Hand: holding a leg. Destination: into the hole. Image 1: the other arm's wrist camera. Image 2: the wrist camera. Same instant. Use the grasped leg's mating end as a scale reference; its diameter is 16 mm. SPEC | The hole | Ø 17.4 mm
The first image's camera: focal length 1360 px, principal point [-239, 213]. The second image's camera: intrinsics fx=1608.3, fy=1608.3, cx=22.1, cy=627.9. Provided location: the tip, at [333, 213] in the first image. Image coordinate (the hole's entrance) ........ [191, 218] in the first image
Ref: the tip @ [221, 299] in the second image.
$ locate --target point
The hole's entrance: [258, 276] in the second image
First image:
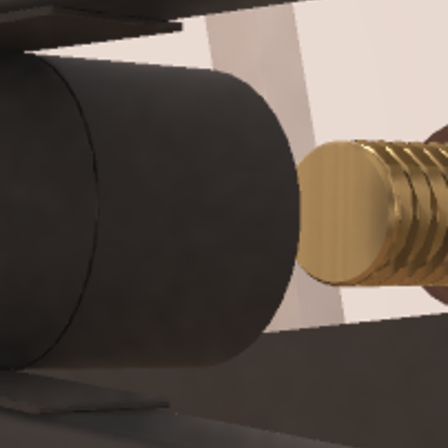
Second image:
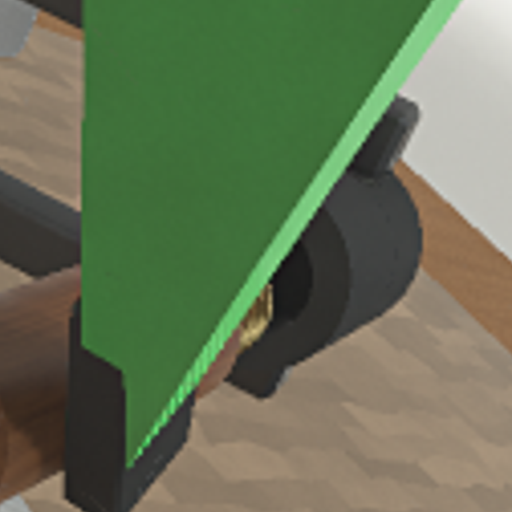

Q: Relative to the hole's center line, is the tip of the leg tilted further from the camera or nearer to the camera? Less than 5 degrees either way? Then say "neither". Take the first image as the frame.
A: neither
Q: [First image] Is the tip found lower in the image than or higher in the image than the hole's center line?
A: Higher
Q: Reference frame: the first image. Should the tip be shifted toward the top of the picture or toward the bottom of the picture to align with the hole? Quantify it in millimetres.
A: Down, 1.1 mm
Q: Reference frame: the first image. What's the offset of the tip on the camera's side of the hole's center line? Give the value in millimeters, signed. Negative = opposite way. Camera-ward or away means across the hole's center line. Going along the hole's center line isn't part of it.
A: -2.1
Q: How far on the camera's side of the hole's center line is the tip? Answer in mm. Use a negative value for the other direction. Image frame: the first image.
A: -2.1
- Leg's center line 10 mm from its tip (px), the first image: [404, 214]
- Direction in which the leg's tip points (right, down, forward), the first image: [-0.93, -0.01, -0.38]
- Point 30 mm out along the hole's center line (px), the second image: [177, 312]
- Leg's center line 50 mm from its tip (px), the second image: [62, 368]
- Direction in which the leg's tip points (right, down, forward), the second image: [0.47, -0.33, 0.82]
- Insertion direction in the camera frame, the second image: [0.49, -0.34, 0.80]
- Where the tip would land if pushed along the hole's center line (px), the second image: [272, 276]
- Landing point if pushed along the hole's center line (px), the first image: [178, 206]
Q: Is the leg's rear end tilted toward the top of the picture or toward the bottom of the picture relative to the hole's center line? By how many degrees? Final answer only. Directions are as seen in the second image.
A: Up, 0.3 degrees
